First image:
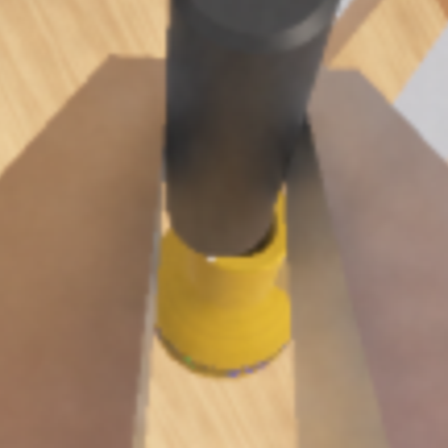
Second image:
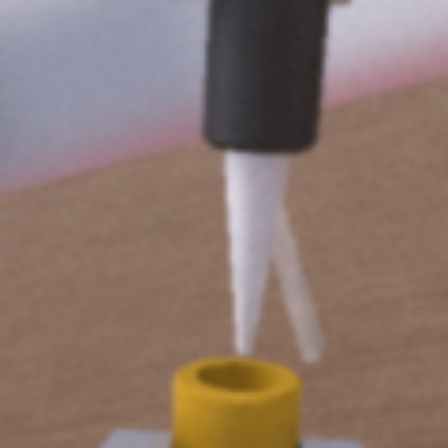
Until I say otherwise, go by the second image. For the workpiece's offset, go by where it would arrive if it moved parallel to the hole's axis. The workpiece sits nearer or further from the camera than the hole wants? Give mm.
Further, 6.4 mm.

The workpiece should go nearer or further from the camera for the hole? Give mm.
Nearer, 6.4 mm.
